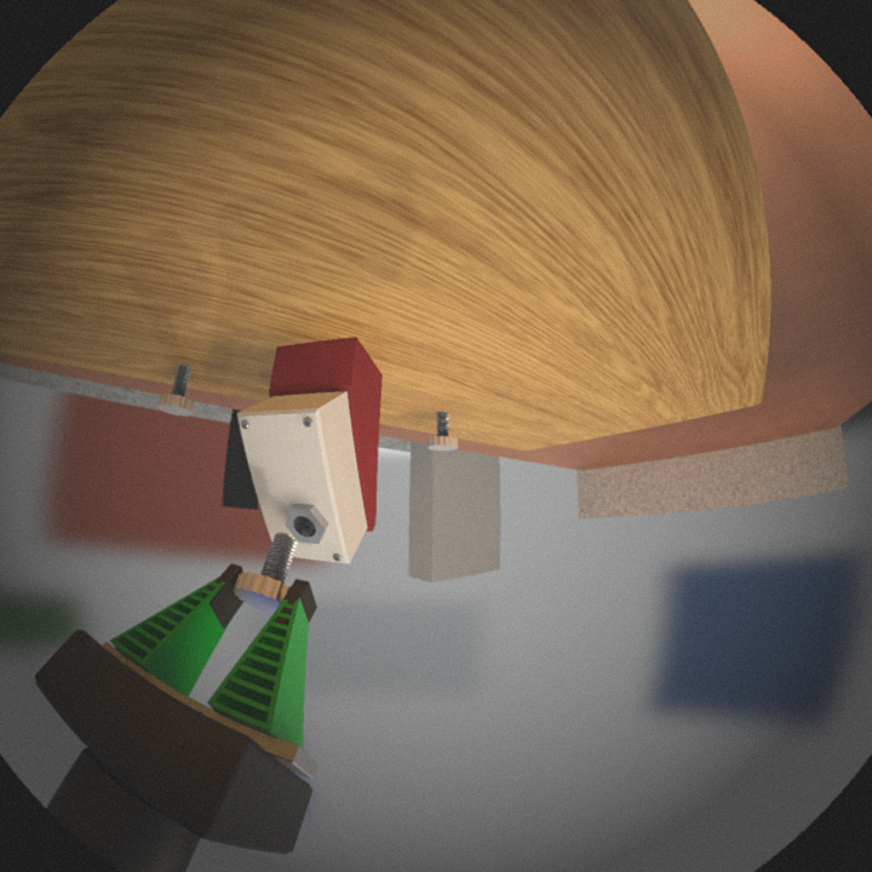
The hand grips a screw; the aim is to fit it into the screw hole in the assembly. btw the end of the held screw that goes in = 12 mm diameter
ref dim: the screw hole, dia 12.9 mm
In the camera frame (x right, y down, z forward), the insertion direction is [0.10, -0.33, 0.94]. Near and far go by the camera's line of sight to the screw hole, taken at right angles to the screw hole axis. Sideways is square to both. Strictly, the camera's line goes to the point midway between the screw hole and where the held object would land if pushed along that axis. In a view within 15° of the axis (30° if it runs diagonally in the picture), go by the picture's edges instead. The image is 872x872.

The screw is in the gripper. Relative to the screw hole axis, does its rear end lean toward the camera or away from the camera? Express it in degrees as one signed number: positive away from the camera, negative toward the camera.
15
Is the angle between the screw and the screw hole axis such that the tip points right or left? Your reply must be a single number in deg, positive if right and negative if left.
-15
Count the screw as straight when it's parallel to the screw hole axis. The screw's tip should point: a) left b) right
b
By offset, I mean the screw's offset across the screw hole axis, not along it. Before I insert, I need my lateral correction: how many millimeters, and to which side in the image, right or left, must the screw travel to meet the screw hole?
3 mm, right
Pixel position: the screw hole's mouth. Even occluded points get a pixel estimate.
(304, 526)
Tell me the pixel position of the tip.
(286, 538)
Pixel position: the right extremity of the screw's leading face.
(297, 543)
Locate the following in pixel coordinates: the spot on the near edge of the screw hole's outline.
(309, 519)
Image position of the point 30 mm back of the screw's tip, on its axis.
(267, 594)
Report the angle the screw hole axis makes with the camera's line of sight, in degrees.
45°
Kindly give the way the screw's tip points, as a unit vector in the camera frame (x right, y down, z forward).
[0.06, -0.65, 0.76]
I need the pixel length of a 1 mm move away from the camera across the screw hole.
1.4
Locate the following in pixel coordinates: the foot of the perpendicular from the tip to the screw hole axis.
(293, 540)
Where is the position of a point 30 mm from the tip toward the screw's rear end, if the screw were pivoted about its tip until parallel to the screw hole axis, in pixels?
(255, 578)
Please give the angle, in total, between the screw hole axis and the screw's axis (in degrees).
21°
